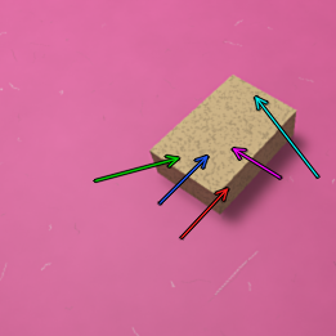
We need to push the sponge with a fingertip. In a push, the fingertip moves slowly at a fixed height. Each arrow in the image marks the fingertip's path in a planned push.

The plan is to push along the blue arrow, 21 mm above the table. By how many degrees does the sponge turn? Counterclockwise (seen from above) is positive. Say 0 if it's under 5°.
0
